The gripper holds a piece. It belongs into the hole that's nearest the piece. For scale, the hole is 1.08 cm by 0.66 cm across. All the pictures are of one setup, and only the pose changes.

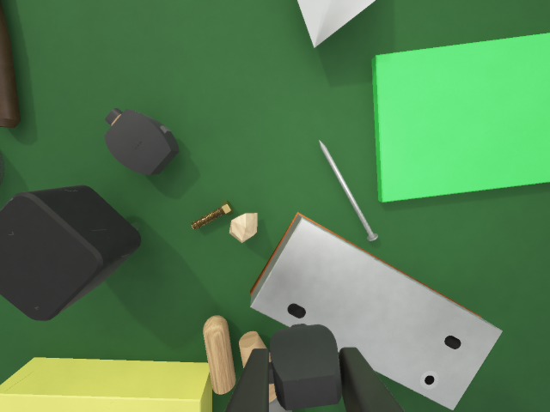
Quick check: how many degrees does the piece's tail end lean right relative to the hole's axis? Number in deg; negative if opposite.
-2.3
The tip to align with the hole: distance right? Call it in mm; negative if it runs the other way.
1.2
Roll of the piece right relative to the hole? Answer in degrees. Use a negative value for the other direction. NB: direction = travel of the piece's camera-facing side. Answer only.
-36.8
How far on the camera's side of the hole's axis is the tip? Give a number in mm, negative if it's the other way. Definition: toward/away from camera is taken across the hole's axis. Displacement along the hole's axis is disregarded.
-1.3
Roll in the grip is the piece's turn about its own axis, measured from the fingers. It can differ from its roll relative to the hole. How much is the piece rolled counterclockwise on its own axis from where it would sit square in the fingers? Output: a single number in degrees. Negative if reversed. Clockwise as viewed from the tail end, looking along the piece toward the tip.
7.7

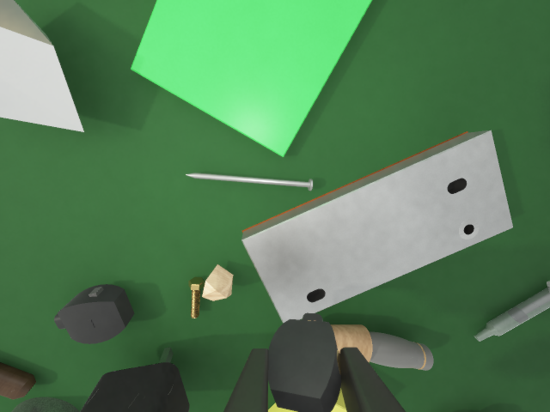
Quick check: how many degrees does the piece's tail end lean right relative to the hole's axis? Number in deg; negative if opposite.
-23.3
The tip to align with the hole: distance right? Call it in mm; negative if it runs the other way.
5.3
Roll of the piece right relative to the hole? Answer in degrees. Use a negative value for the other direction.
10.7
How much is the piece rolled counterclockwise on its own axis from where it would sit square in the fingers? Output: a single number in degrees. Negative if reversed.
15.9

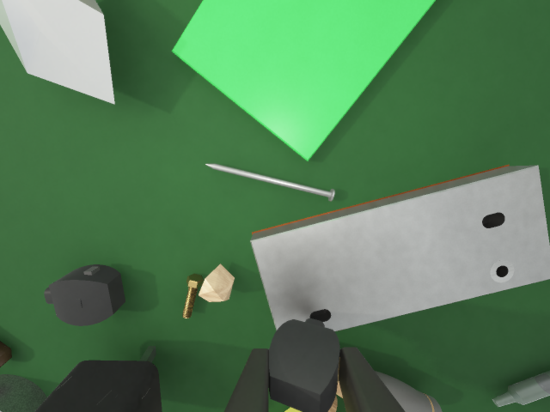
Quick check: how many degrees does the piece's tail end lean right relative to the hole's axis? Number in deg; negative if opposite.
-21.4
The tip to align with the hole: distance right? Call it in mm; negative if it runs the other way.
3.5
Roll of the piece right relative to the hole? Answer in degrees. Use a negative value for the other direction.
16.0
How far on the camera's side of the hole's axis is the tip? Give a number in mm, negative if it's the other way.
-0.6
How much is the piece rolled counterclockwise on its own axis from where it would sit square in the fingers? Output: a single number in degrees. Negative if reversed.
1.5

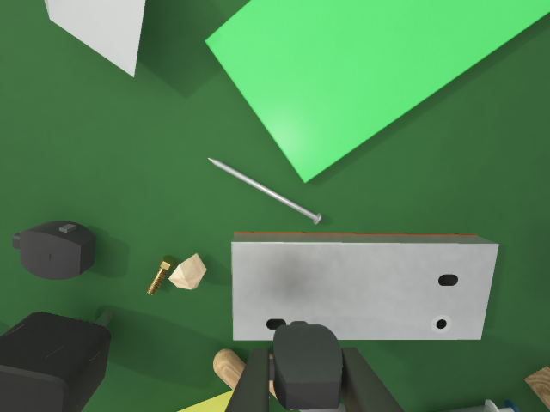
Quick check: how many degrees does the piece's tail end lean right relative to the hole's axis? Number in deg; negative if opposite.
1.0
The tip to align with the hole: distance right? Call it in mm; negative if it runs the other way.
-11.6
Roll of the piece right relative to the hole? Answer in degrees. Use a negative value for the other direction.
0.0
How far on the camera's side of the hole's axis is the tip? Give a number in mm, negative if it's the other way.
6.0
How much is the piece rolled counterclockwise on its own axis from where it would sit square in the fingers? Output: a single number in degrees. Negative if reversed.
0.0

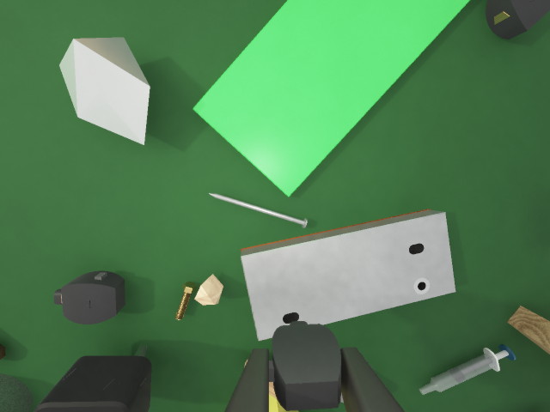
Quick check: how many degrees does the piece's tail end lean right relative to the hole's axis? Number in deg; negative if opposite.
-4.6
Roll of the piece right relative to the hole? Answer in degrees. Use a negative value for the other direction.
9.0
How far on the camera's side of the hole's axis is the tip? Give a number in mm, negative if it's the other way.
15.7
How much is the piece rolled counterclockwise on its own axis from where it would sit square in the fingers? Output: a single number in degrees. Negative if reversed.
2.4

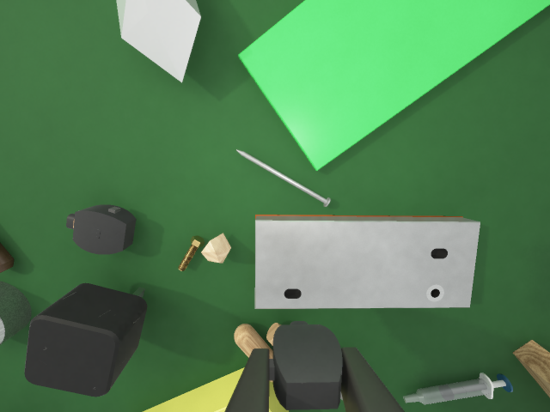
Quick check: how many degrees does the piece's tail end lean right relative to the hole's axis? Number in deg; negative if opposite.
0.0
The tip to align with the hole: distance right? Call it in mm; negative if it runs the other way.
0.0
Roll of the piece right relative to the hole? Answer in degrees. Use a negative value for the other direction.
0.0
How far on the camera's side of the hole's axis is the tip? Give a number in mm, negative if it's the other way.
0.0
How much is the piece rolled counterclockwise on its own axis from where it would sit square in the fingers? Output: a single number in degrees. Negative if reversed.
0.0

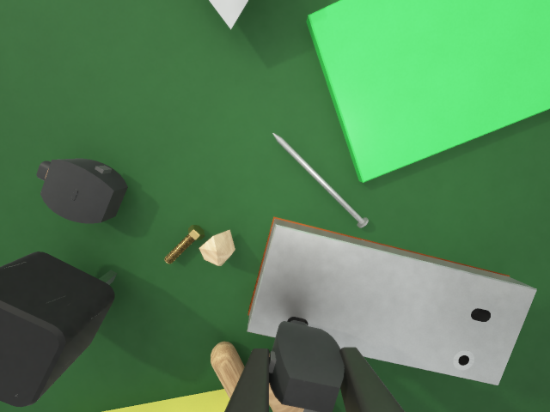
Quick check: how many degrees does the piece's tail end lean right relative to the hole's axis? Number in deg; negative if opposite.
-0.1
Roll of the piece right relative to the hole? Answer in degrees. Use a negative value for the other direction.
0.0
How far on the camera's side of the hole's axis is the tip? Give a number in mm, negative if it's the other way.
0.2
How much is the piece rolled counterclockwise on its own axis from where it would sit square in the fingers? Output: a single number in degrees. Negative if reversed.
-13.8

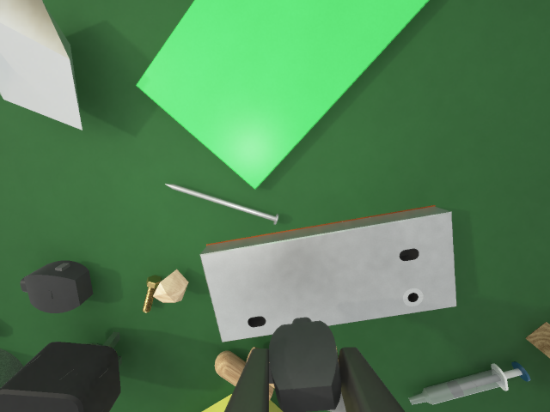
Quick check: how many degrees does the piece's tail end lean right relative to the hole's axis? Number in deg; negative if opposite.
-2.6
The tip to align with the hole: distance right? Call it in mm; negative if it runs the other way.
-24.2
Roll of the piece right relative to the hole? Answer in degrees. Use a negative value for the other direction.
0.2
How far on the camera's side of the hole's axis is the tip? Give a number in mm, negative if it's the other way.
15.4
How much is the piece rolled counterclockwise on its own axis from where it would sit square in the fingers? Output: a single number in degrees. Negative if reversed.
11.3
